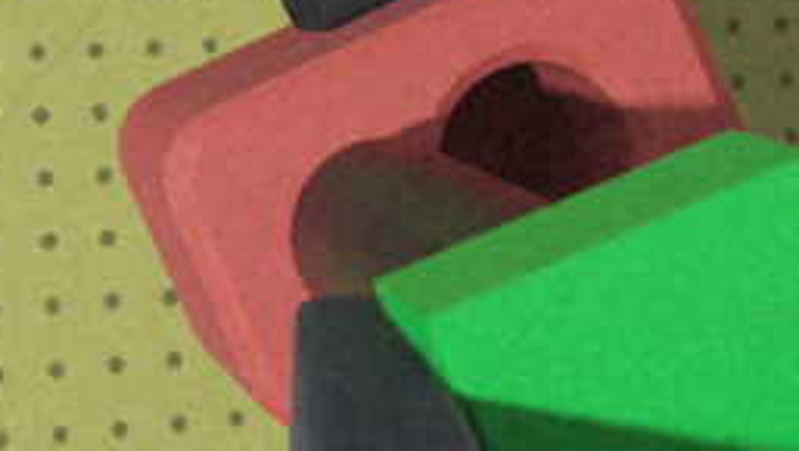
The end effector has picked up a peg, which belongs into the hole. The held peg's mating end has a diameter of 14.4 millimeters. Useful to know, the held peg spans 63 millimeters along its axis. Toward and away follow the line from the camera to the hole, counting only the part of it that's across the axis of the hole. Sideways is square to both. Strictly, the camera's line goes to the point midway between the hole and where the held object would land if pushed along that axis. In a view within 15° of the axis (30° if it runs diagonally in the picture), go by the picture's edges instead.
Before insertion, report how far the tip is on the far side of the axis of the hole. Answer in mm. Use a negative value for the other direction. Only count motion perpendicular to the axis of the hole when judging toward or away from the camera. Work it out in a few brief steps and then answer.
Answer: Tip at (385, 233), hole at (541, 162)
Gap along the axis ≈ 10.5 mm
Pushed straight in, it lands at (352, 216)
Its miss has a component of 156.1 px nearer to the camera
Scale that way ≈ 12.48 px/mm
Offset = 156.1 / 12.48 = 12.5 mm
So: -12.5

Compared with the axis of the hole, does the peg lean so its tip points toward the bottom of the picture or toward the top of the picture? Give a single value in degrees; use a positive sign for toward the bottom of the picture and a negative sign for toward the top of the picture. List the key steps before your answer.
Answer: Tip at (385, 233)
50 mm back along its center line: (609, 375)
If it were straight, that would be at (616, 353)
The difference has a component of 23.2 px toward the bottom of the picture
At about 18.83 px/mm, that's 23.2 / 18.83 = 1.2 mm
Its rear end leans asin(1.2 / 50) = 1° that way, so its tip points toward the top of the picture
So: -1
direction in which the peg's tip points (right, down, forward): [-0.08, -0.03, 1.00]
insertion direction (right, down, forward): [-0.09, 0.00, 1.00]
